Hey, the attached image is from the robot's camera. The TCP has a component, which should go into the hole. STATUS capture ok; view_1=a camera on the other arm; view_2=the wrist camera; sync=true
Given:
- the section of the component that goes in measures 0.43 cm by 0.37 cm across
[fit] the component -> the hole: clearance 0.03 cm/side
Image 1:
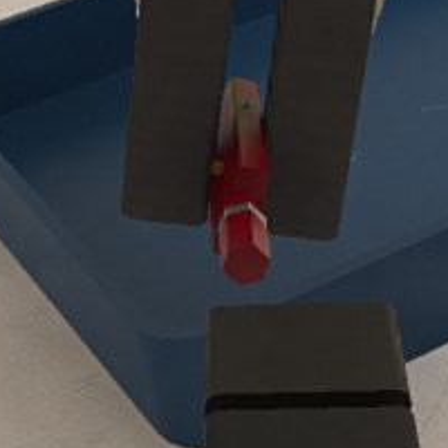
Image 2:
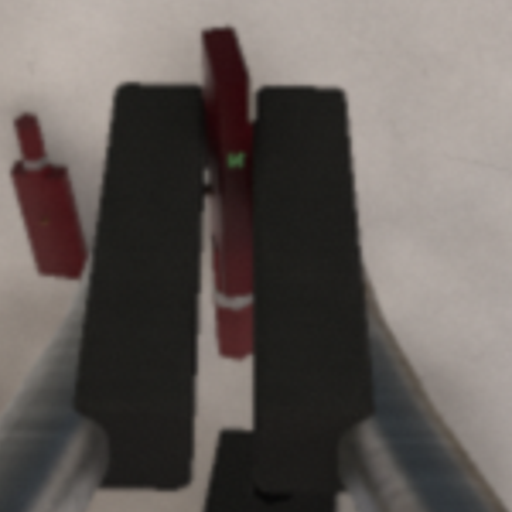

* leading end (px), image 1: (246, 264)
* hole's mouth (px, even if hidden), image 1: (301, 387)
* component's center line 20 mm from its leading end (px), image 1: (237, 171)
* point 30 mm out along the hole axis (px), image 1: (288, 205)
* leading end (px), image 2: (236, 346)
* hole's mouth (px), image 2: (273, 485)
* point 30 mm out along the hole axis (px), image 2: (277, 272)
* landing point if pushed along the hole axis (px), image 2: (236, 479)
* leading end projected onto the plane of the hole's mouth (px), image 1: (248, 391)
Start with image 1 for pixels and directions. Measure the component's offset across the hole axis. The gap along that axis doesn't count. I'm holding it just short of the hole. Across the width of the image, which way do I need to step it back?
To the right.
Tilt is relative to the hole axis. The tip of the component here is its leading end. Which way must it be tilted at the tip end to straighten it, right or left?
left
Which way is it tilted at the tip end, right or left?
right
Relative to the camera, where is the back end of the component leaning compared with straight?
Away from the camera
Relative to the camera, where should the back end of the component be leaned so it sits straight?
Toward the camera
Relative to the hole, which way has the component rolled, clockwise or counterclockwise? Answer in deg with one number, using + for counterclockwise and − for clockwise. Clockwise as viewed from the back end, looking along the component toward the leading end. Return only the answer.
18
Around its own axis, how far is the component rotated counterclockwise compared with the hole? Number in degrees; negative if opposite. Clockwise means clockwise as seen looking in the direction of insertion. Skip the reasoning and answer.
18
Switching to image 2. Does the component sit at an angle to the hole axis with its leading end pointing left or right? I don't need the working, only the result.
right
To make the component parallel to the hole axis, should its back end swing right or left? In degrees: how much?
right, 2 deg
